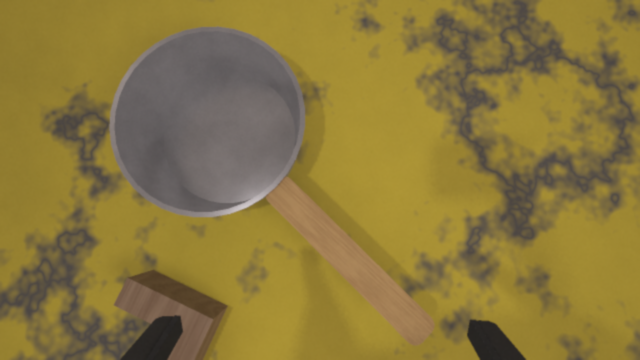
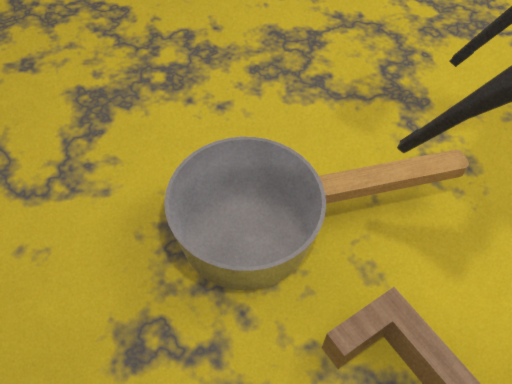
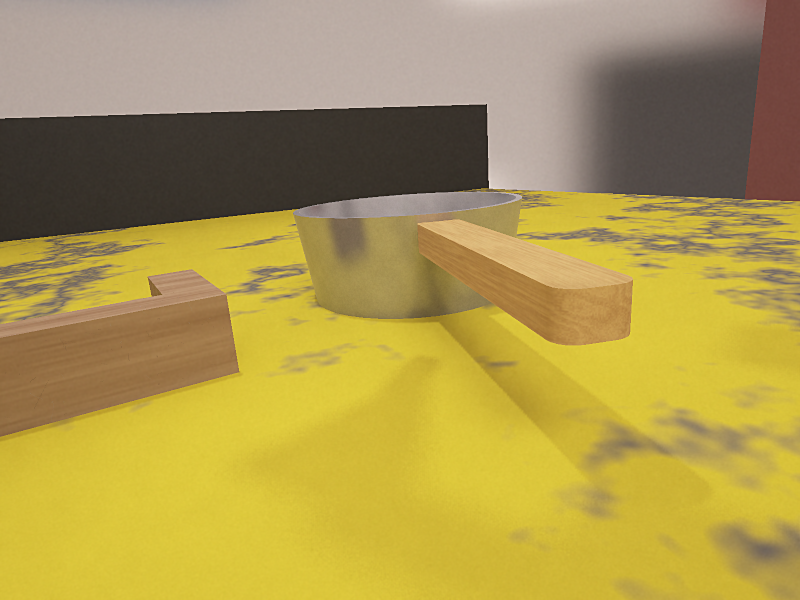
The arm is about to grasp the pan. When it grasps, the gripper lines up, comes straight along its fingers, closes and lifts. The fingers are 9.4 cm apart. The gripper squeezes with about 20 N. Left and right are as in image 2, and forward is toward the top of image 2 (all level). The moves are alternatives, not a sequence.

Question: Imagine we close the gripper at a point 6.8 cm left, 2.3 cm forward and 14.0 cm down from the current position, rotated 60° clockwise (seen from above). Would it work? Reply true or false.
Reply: false

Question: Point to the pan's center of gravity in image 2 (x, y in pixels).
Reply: (256, 216)

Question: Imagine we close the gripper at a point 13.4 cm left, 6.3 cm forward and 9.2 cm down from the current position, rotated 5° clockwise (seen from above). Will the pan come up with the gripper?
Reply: No.

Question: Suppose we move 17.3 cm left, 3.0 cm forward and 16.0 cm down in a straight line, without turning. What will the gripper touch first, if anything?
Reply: The pan
